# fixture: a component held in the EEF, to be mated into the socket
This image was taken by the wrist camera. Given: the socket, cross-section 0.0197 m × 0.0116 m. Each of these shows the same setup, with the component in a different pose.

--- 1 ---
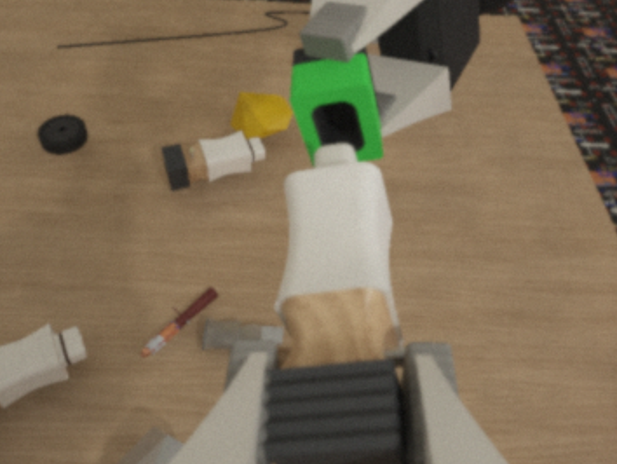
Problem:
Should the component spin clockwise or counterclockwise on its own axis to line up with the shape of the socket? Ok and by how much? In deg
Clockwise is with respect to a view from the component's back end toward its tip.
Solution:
0.0°
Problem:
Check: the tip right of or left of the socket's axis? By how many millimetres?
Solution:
0 mm
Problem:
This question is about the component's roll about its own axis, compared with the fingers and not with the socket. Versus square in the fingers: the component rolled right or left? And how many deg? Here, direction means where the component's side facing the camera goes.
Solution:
left, 11.8°
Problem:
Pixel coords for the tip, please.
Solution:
(339, 167)
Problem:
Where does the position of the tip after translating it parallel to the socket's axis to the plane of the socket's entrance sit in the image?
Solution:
(338, 129)
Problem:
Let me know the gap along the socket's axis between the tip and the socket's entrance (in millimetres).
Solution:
15 mm

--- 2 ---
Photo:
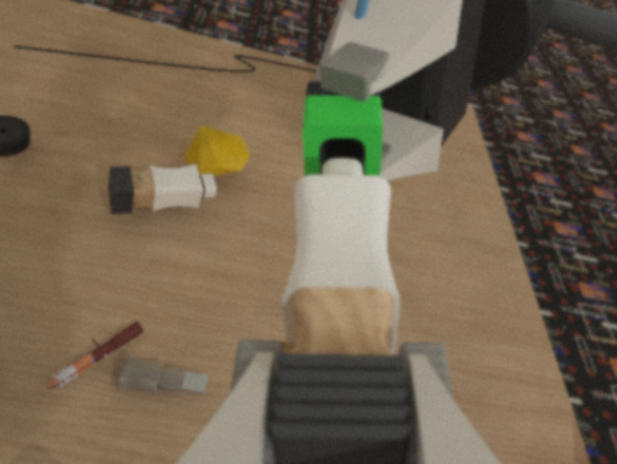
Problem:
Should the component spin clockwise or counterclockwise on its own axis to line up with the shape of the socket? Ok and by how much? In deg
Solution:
0.0°
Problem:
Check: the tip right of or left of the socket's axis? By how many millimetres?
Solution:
0 mm
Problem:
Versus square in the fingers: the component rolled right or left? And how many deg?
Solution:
0.0°
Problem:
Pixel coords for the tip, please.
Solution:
(342, 183)
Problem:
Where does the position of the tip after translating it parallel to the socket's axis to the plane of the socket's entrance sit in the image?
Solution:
(342, 166)
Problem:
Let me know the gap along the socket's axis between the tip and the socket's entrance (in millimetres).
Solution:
7 mm

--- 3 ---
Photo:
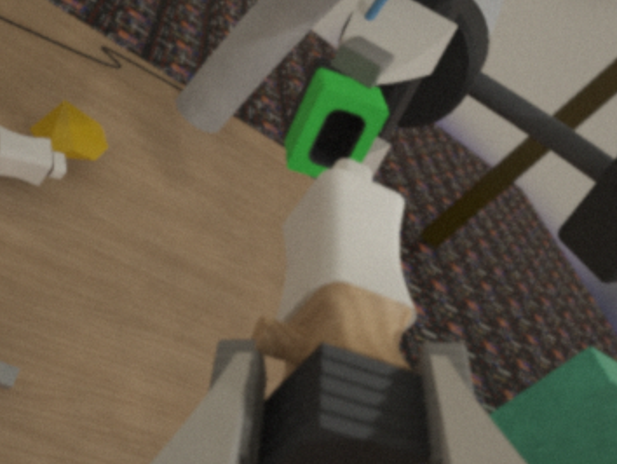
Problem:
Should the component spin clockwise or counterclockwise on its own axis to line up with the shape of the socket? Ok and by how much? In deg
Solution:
counterclockwise, 5.4°
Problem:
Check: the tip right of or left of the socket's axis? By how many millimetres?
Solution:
left, 1 mm
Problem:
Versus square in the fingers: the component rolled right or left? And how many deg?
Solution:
right, 29.7°
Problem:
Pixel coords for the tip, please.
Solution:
(341, 183)
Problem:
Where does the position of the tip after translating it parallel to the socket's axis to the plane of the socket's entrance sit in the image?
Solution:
(333, 145)
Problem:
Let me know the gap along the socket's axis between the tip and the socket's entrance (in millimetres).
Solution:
20 mm

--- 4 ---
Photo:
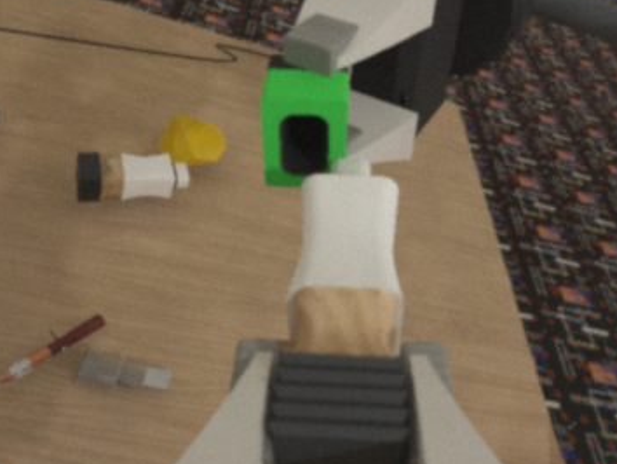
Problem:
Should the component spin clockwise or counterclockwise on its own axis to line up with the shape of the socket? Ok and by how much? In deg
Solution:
clockwise, 2.0°
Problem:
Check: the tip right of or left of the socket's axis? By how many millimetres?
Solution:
right, 13 mm
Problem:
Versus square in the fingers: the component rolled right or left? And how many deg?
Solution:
0.0°
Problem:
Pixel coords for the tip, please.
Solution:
(350, 182)
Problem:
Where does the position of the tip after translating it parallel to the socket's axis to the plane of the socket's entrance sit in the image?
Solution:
(350, 181)
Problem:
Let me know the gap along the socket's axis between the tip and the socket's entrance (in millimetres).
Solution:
0 mm

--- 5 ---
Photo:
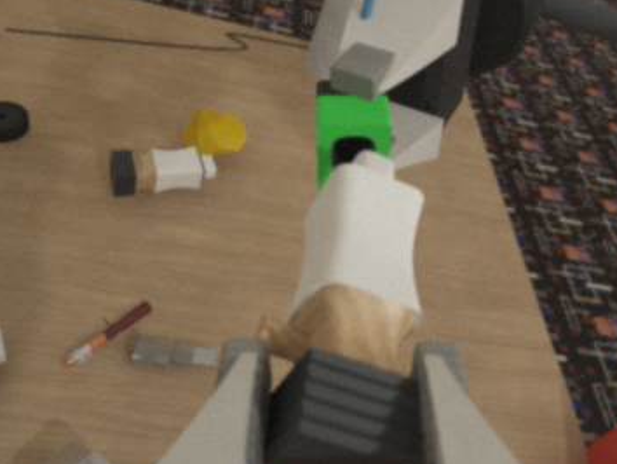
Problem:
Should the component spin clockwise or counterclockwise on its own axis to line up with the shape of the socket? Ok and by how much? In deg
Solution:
counterclockwise, 23.0°
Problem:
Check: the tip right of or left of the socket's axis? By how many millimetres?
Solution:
right, 3 mm
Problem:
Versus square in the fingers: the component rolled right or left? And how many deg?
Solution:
right, 23.1°
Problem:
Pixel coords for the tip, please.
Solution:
(365, 175)
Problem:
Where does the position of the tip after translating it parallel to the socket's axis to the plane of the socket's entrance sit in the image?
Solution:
(362, 137)
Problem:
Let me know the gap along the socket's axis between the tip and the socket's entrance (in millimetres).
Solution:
17 mm

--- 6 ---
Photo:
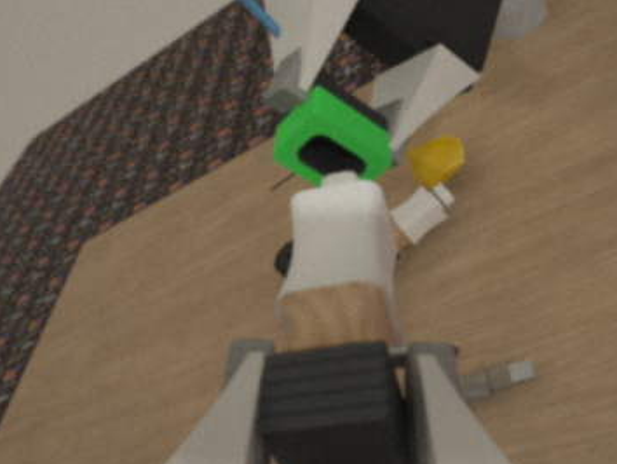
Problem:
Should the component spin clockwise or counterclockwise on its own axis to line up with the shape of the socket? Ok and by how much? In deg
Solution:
counterclockwise, 36.4°
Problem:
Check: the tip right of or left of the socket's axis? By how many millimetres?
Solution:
right, 4 mm
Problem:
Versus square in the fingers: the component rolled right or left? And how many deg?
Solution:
left, 14.4°
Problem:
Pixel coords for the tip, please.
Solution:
(345, 197)
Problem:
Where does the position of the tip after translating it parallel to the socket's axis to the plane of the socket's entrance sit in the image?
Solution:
(345, 165)
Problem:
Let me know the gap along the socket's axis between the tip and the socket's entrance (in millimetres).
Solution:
14 mm

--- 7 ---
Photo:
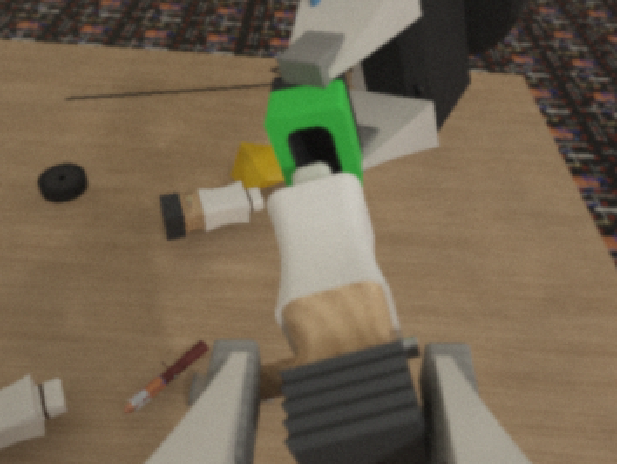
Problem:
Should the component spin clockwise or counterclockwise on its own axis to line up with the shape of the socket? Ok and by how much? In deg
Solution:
0.0°
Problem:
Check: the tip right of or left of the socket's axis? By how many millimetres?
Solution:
right, 1 mm
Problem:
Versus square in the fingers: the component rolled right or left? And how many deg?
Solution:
left, 12.5°
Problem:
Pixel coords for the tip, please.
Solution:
(316, 188)
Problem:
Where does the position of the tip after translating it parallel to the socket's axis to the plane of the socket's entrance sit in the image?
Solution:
(317, 171)
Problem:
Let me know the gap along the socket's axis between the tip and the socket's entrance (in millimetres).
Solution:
8 mm

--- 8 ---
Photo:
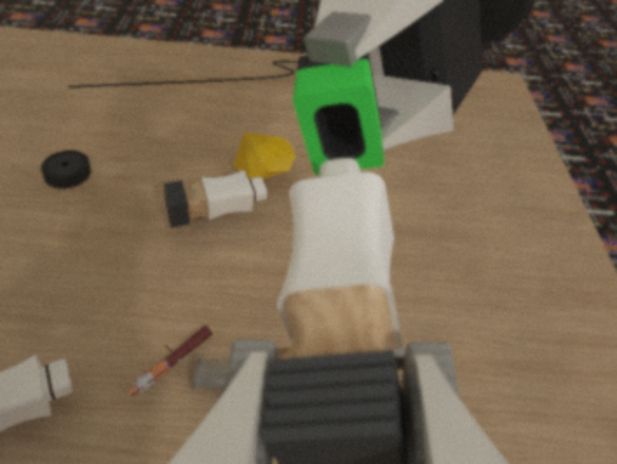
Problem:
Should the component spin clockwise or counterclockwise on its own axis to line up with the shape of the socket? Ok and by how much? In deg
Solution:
counterclockwise, 0.9°
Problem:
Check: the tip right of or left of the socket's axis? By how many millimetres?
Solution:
right, 1 mm
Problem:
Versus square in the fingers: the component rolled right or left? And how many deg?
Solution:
left, 10.0°
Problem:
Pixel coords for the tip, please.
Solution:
(343, 183)
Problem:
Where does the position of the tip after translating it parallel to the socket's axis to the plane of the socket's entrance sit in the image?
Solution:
(343, 150)
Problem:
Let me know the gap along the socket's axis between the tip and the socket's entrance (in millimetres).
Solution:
15 mm
